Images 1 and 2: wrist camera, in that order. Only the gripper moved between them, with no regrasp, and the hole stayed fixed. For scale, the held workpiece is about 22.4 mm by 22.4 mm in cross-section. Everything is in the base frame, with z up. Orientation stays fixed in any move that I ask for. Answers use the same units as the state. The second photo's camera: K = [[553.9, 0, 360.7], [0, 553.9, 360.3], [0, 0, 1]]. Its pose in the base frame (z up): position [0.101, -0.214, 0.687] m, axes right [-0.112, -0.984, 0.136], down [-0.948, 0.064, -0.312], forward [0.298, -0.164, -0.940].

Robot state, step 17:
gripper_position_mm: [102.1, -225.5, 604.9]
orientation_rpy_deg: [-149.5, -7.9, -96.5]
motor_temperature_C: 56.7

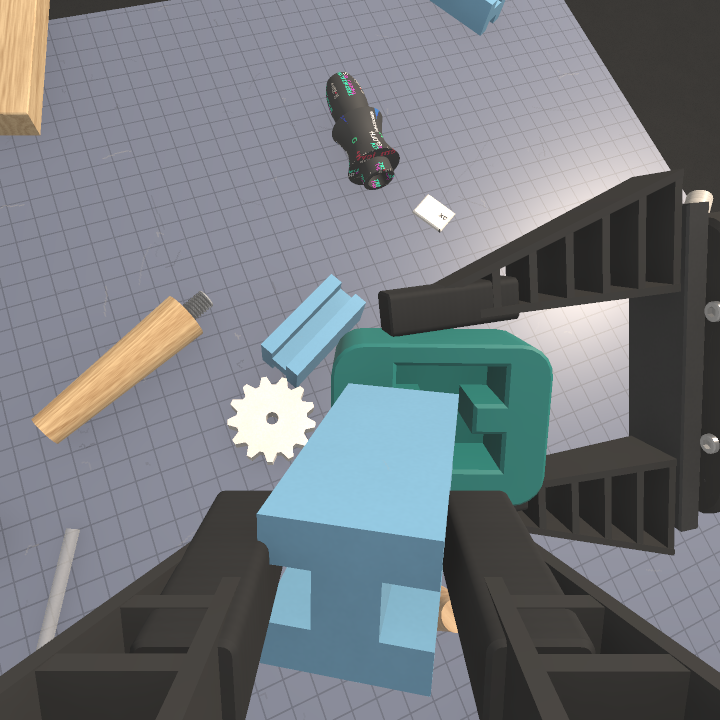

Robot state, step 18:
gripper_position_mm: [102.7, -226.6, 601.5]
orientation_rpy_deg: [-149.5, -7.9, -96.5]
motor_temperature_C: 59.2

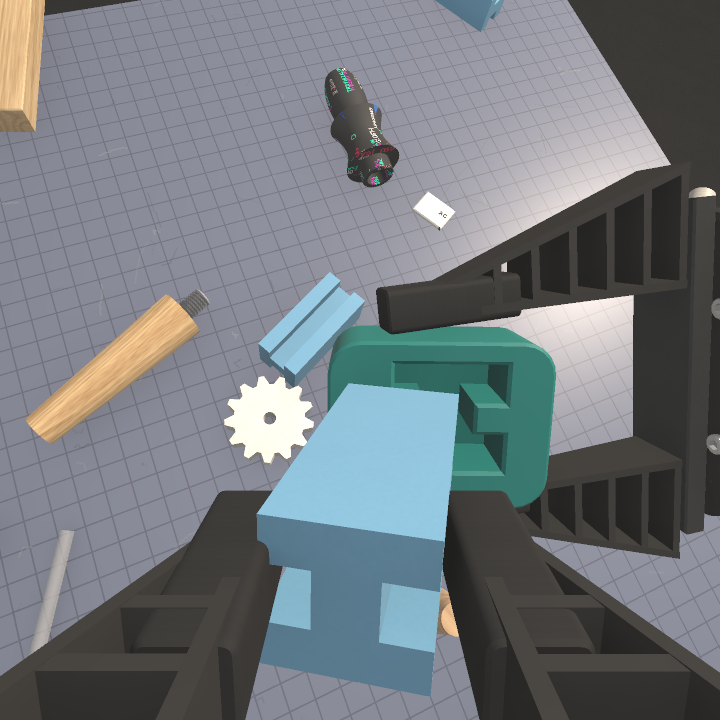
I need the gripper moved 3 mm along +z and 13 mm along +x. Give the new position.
[115.7, -226.6, 604.5]
